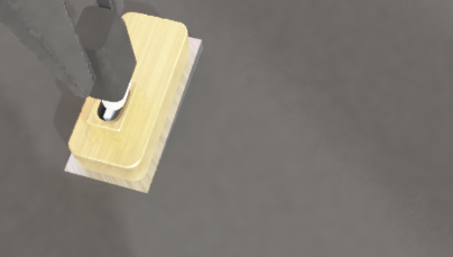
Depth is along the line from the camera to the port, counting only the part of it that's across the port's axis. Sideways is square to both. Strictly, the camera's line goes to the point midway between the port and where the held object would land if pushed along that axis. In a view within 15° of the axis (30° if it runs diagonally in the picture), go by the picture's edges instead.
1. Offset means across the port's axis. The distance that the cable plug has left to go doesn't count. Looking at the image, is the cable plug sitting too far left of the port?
No
